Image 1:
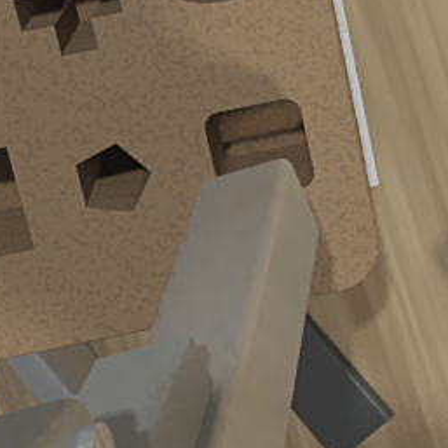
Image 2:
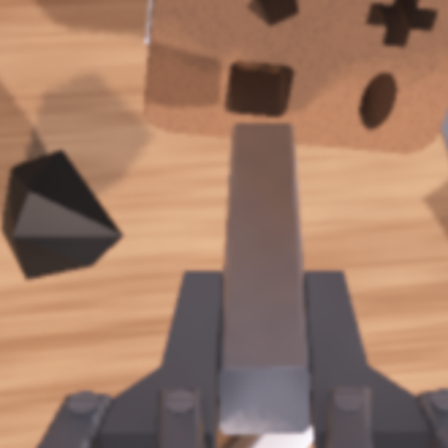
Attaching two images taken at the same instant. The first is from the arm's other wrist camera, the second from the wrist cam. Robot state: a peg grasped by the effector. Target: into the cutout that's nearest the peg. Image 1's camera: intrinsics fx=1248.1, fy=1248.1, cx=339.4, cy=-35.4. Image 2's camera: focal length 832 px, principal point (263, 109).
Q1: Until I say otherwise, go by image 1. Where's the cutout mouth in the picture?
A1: (259, 150)
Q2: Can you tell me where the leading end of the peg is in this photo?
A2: (260, 209)
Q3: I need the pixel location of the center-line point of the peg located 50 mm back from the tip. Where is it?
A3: (211, 403)
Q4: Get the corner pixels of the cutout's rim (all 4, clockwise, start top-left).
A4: (201, 115), (298, 95), (317, 185), (222, 204)
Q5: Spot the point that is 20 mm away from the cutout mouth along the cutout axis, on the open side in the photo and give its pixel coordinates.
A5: (258, 194)
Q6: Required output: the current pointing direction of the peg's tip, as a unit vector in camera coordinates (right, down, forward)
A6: [0.07, -0.32, 0.95]
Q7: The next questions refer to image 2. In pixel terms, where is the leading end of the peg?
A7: (263, 149)
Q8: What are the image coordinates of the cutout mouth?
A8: (258, 89)
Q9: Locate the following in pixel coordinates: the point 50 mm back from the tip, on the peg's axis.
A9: (263, 274)
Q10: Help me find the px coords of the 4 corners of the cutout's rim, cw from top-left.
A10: (231, 59), (296, 66), (285, 118), (222, 112)
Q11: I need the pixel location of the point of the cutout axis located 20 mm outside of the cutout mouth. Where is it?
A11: (262, 133)
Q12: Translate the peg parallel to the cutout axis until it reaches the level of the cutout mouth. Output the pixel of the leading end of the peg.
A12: (258, 91)
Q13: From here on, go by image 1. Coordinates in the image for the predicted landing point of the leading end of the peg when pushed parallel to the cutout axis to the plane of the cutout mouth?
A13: (262, 150)
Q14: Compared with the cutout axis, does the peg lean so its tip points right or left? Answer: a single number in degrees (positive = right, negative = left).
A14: 7
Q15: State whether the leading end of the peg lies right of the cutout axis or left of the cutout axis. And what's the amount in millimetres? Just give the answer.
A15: Right, 0.5 mm
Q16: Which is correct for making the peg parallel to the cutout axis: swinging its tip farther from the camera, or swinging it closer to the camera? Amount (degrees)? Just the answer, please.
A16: Farther, 5 deg
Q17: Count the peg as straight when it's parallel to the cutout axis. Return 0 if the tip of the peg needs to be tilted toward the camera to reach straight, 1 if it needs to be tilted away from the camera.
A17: 1
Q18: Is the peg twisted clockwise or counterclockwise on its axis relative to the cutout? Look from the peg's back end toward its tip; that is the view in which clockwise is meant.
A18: Counterclockwise
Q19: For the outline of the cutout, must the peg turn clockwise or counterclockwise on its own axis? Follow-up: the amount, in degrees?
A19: Clockwise, 9 deg
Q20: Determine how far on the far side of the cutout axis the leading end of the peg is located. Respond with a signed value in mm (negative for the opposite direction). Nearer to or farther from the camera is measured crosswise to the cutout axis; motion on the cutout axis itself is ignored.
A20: -0.1
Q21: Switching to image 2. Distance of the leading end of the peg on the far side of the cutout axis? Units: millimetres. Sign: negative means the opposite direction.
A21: 0.5
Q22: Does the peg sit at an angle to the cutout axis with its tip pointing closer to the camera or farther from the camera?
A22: Farther
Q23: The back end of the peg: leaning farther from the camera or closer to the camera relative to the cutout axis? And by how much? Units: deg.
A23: Closer, 8 deg
